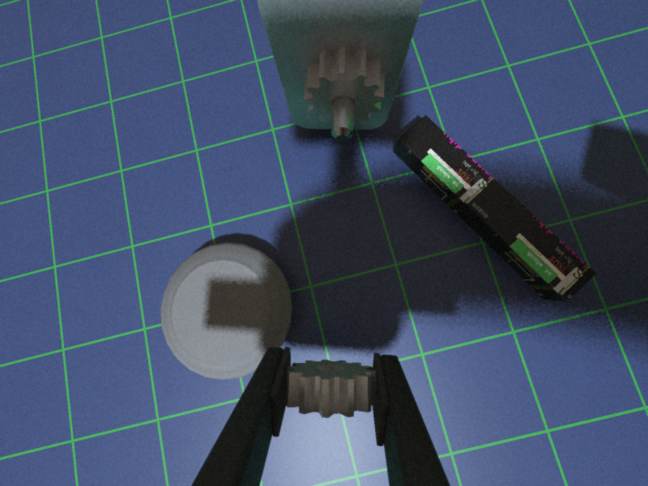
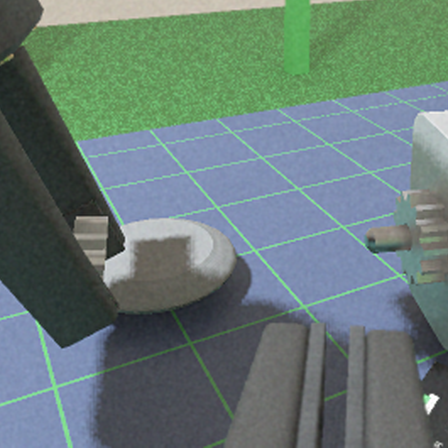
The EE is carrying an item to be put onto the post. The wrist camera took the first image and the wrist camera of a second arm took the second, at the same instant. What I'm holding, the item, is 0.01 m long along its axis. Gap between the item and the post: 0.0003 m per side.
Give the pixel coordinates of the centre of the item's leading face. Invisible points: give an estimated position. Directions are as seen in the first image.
(330, 368)
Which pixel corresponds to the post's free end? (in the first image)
(342, 138)
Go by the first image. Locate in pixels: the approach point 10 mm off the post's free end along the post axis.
(340, 163)
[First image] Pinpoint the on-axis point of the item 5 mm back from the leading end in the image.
(330, 384)
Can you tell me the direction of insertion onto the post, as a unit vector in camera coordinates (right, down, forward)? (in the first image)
[0.05, -0.99, 0.13]
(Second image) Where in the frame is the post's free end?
(365, 241)
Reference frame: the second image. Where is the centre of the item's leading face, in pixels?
(104, 267)
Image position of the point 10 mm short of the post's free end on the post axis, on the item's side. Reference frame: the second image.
(337, 244)
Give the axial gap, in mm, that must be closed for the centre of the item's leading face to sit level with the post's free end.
84.0 mm
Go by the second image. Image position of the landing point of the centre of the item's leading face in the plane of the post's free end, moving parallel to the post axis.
(365, 242)
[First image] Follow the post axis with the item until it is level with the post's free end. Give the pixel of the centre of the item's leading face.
(340, 139)
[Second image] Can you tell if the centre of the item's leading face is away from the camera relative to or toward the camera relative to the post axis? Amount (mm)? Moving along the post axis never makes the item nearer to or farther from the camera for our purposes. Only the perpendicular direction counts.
0.9 mm away
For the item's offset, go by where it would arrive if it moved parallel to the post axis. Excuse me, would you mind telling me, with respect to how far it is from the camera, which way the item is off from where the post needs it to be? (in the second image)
Too far from the camera
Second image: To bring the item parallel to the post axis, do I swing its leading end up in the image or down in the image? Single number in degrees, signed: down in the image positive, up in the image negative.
-5
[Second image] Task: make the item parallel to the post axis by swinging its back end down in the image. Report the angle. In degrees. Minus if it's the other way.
+5
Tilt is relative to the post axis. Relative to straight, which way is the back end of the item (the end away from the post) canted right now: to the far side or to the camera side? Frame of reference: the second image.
Camera side
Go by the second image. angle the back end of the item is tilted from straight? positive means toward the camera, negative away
+5°
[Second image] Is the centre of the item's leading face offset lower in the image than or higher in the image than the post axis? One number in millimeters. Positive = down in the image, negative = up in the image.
+0.3
